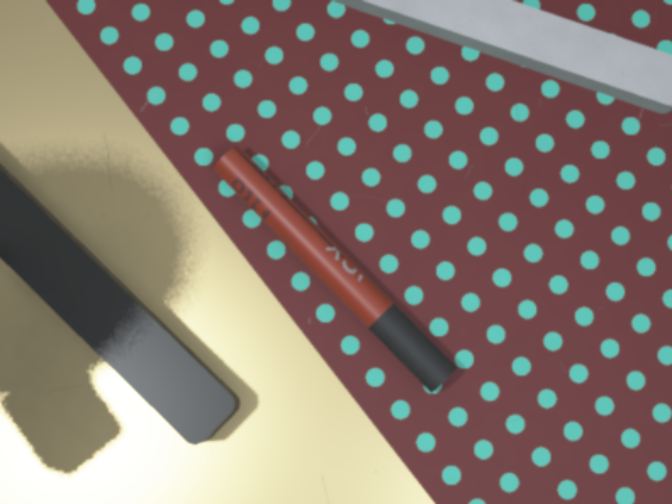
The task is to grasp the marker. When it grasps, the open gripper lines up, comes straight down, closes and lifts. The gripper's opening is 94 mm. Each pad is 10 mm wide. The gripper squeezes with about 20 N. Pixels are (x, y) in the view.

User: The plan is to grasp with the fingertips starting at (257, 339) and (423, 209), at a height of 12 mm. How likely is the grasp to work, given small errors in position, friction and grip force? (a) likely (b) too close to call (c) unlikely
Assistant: b
